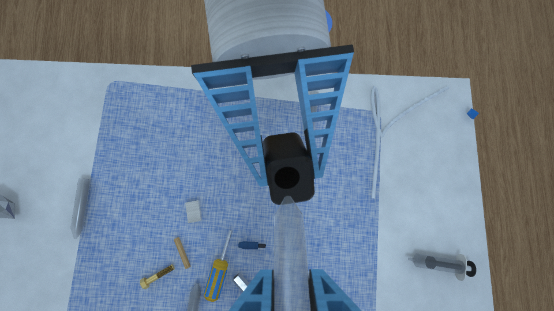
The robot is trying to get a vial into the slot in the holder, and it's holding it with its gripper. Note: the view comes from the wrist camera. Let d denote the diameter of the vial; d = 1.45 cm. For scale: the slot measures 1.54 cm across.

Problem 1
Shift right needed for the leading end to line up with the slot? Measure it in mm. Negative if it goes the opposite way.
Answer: 2
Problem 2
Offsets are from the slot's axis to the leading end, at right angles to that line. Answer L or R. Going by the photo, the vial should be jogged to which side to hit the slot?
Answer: R
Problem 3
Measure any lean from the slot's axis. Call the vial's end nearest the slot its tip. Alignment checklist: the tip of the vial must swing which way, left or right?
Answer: left
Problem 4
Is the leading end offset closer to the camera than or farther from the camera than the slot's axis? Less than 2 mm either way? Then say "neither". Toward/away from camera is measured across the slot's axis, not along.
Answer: neither
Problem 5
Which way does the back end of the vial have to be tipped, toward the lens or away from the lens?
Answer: Toward the lens
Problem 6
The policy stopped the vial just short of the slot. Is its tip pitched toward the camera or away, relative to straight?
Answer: Its tip is pitched toward the camera.
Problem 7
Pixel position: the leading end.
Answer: [287, 198]
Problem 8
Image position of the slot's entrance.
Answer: [287, 178]
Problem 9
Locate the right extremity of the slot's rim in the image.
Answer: [299, 174]
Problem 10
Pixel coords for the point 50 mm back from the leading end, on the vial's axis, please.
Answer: [291, 290]
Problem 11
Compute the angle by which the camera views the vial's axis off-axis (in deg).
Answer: 47 degrees
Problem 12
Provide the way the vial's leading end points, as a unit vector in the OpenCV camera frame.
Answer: [0.00, -0.61, 0.79]
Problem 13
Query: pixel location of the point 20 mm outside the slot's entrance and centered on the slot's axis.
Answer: [292, 196]
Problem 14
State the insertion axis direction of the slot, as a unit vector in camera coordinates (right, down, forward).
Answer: [-0.10, -0.41, 0.91]
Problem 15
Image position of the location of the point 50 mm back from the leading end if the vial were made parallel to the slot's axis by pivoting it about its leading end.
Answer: [305, 271]
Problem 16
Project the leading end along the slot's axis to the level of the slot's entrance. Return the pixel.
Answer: [282, 178]
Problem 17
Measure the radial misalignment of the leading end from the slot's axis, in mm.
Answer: 2 mm
